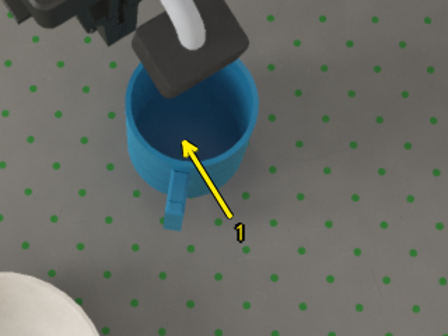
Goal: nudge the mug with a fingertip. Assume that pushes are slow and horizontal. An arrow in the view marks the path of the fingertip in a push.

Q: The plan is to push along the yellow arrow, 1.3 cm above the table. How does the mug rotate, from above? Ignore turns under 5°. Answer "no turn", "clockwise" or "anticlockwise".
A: no turn
